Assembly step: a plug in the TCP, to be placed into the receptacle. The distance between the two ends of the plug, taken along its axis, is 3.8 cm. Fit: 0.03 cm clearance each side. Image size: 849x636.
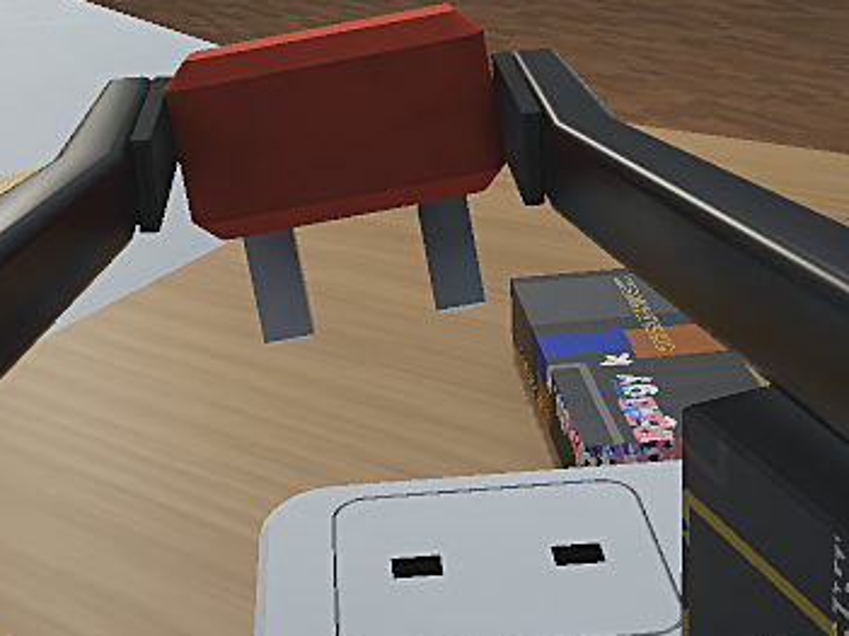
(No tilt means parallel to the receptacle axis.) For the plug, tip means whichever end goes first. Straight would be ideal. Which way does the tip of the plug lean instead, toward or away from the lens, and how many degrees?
Toward the lens, 8°

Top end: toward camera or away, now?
away

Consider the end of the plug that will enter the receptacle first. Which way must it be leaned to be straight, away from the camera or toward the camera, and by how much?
Away from the camera, 8°

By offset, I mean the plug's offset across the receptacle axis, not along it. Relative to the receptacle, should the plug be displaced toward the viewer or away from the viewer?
Away from the viewer

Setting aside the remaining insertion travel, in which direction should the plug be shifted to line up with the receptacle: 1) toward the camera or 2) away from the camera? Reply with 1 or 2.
2

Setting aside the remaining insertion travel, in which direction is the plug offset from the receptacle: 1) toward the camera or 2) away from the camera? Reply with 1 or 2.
1

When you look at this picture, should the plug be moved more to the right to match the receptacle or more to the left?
right

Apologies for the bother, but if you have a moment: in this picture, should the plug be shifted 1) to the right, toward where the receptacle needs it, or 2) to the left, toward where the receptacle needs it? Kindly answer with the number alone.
1

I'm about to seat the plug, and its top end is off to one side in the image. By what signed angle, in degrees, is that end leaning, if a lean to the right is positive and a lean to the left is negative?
-7°

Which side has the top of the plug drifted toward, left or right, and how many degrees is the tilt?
Left, 7°

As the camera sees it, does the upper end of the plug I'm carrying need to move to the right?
Yes
